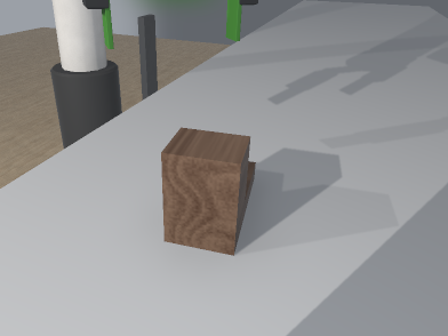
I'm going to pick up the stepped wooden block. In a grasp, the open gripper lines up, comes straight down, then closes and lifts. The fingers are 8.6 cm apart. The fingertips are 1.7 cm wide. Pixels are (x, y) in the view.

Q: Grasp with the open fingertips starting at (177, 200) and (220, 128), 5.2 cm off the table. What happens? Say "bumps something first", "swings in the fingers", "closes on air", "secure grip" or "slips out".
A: secure grip
